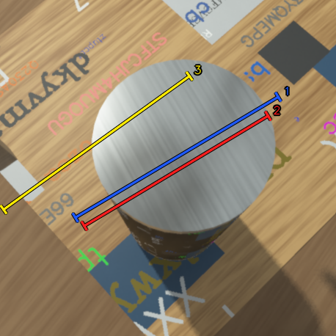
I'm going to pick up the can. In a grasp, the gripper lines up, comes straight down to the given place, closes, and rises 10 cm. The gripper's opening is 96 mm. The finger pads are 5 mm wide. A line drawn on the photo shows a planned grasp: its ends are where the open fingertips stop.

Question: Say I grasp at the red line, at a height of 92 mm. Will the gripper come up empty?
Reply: No
